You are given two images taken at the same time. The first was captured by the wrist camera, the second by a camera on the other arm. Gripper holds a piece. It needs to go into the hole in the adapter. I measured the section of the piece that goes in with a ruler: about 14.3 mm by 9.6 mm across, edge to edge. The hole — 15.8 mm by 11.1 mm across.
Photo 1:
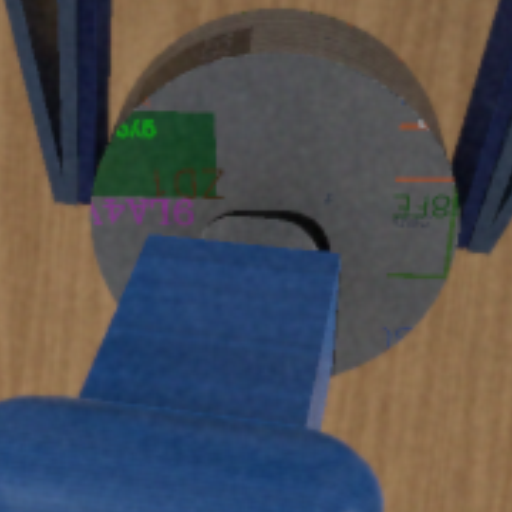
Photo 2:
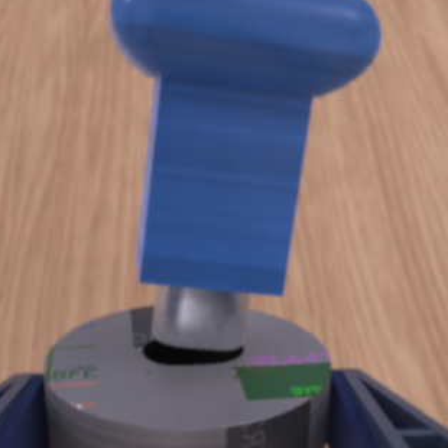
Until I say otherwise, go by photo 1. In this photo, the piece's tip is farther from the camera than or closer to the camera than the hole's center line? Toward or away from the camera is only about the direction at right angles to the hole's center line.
Closer
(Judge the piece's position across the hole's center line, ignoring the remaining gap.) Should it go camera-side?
No.
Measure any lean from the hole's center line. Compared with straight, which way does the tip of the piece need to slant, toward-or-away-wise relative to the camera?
Away from the camera
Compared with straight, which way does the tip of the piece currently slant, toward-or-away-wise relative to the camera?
Toward the camera
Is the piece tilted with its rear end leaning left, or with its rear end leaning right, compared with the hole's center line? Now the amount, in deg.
7° left
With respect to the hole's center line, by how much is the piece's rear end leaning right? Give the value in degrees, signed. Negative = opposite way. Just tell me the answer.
-7
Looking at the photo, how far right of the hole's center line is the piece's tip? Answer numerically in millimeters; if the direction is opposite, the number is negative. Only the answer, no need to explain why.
-0.6
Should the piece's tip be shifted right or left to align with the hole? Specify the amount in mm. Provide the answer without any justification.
0.6 mm right
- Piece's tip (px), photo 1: (258, 250)
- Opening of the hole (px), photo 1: (263, 252)
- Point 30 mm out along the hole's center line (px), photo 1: (254, 404)
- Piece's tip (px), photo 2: (197, 339)
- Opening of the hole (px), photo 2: (193, 349)
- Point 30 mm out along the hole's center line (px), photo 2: (192, 156)
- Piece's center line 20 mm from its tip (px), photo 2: (214, 210)
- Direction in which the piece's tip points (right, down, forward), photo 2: [-0.13, 0.96, 0.23]
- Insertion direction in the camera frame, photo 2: [-0.01, 0.93, 0.37]
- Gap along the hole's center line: 2.3 mm
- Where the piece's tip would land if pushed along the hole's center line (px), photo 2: (197, 353)
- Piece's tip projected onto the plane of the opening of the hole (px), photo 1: (259, 241)
